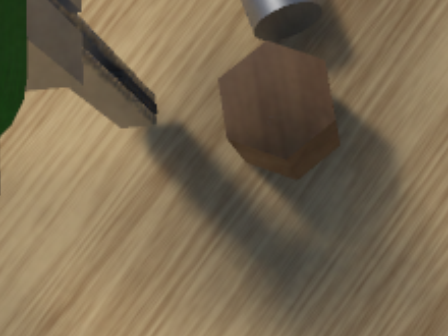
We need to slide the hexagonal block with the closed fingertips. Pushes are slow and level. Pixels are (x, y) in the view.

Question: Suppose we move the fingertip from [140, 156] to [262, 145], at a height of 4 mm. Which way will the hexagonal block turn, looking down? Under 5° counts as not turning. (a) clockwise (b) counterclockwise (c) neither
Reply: b
